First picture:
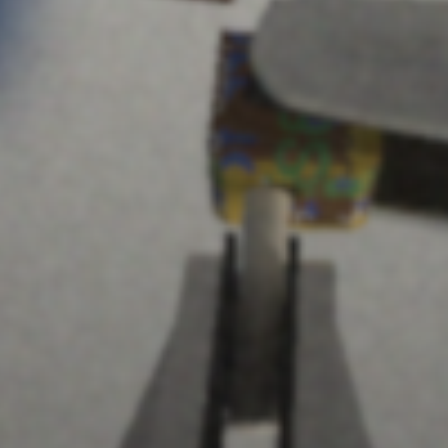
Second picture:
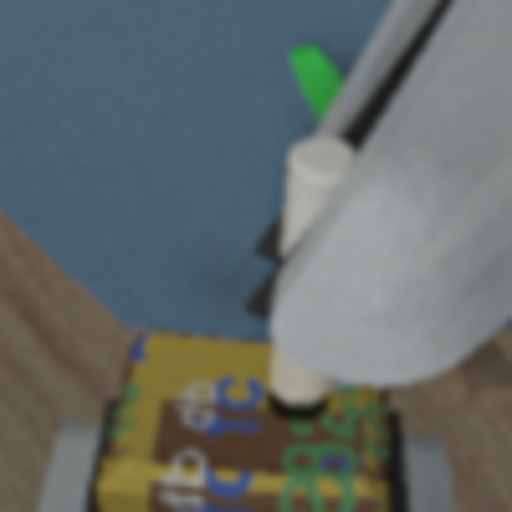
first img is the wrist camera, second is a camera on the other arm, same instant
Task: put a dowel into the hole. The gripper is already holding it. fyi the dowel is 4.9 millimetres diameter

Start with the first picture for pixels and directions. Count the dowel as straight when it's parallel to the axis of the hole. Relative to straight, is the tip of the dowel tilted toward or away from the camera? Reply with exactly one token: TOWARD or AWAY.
AWAY
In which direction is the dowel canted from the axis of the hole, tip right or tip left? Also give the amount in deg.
1° left
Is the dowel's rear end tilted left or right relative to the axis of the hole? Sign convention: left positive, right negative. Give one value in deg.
-1
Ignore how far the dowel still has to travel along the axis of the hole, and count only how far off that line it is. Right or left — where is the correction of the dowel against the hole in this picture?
Right
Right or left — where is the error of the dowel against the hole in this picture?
Left
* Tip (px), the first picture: (266, 193)
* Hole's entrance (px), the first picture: (281, 192)
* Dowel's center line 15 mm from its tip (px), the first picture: (259, 310)
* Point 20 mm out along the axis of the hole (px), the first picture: (269, 352)
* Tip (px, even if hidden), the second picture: (300, 383)
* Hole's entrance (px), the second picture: (298, 399)
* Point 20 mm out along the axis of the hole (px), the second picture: (302, 252)
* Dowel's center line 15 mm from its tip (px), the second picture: (311, 278)
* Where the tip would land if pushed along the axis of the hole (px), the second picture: (299, 385)
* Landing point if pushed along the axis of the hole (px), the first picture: (266, 191)
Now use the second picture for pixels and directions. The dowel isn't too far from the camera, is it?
Yes, it is.
